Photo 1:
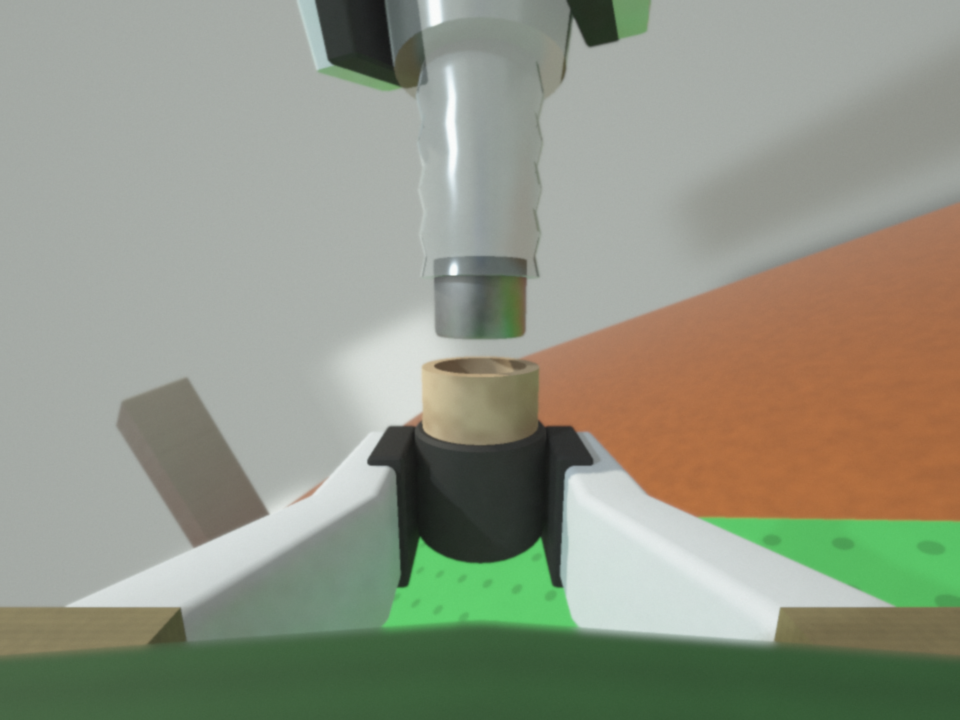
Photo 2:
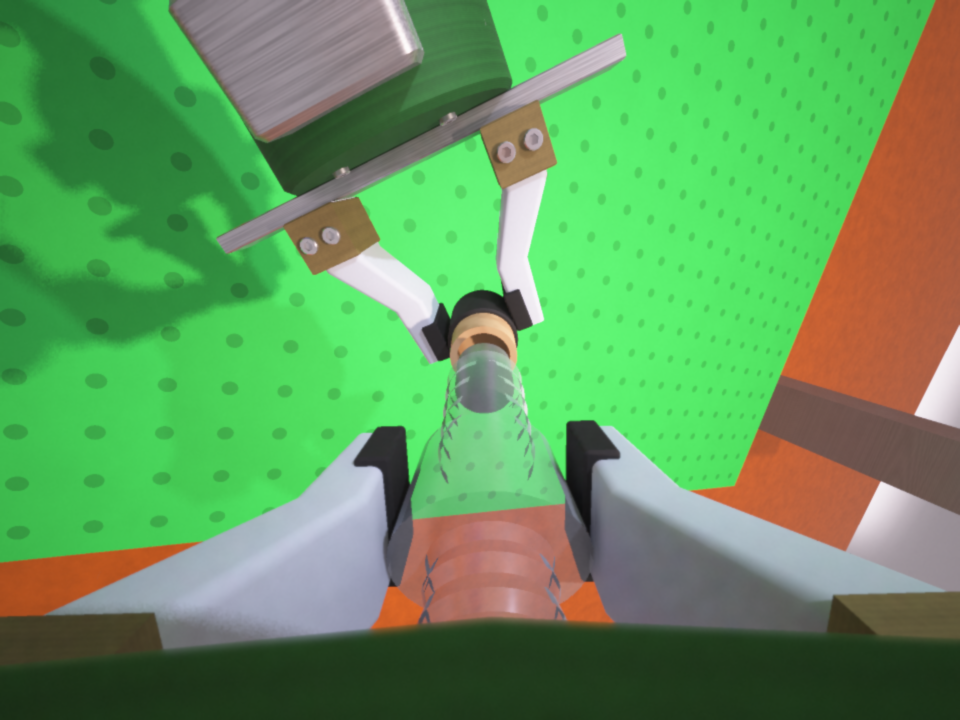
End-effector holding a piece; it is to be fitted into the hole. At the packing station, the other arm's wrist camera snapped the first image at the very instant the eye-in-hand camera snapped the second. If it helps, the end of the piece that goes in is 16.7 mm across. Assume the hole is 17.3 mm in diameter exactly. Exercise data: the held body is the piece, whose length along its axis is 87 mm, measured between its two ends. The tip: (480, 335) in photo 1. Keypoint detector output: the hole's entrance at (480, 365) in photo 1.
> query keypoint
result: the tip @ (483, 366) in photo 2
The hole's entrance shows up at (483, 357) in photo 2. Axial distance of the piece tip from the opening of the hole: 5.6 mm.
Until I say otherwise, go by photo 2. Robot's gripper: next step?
It's lined up and straight, so slide it straight in.
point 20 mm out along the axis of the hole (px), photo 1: (480, 255)
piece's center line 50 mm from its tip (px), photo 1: (480, 32)
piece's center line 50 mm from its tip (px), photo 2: (487, 491)
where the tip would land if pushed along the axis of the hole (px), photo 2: (483, 357)
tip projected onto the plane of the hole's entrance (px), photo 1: (480, 365)
